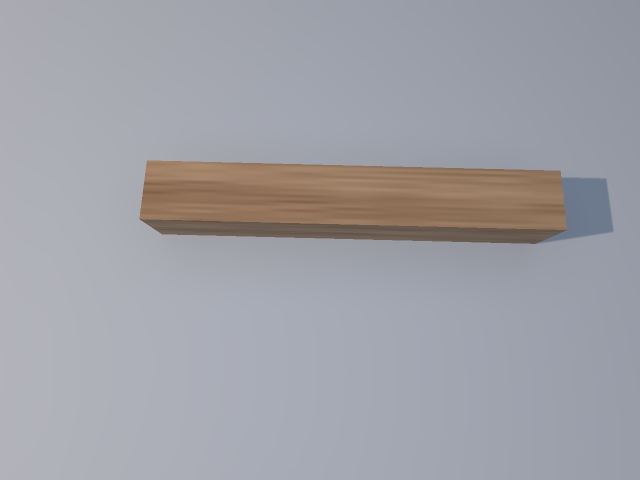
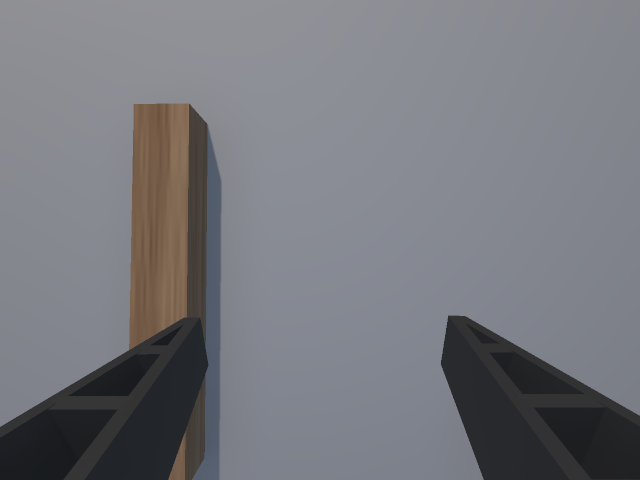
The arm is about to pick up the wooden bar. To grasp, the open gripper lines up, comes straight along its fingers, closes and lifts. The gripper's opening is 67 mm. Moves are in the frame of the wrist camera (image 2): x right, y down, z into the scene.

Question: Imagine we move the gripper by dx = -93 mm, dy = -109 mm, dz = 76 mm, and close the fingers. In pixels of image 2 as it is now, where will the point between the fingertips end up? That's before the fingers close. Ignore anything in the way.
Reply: (136, 77)

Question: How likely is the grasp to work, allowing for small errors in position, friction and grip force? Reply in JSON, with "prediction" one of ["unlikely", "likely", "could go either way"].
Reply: {"prediction": "unlikely"}

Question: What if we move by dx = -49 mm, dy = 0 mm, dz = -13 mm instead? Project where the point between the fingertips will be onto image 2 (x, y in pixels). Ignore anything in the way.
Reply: (122, 357)

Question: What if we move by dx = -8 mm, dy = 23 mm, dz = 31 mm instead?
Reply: (301, 378)
